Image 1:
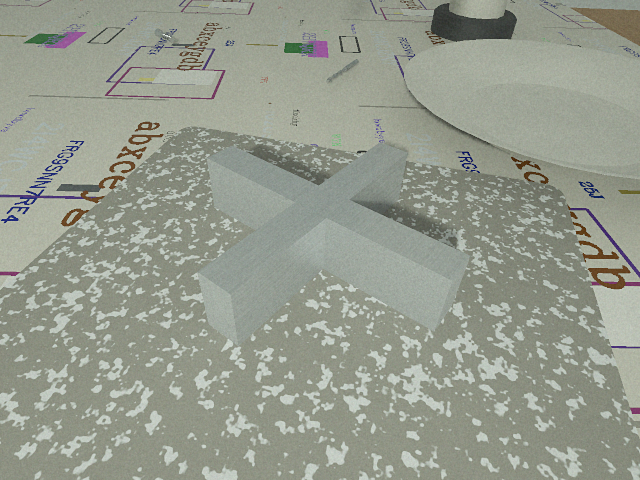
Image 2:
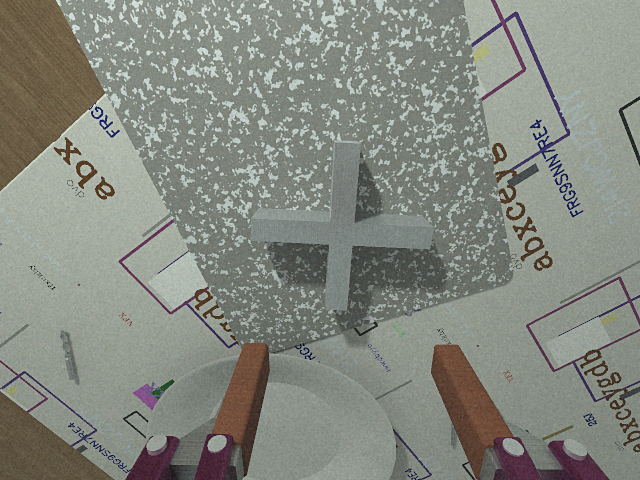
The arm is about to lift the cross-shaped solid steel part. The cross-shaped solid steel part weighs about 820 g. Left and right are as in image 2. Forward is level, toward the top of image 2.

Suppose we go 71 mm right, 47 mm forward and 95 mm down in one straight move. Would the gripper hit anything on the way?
No.
